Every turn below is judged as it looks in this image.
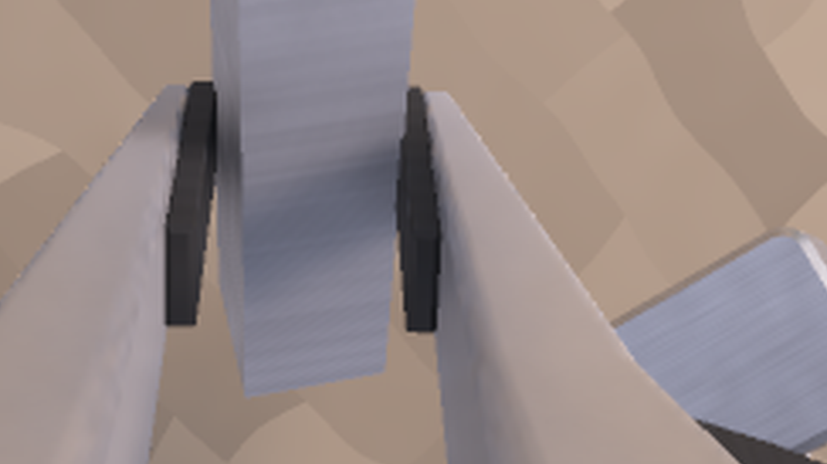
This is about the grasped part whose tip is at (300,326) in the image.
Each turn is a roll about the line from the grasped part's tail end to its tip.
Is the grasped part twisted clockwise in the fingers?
no

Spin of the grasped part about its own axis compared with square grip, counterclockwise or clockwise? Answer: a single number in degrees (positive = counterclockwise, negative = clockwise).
13
